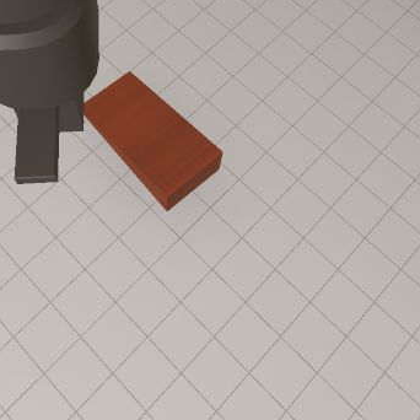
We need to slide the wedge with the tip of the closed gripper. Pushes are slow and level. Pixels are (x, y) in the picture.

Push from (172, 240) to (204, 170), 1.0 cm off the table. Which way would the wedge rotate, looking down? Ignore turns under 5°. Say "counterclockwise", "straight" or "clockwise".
counterclockwise

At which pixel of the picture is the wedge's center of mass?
(159, 145)

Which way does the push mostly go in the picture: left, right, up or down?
up
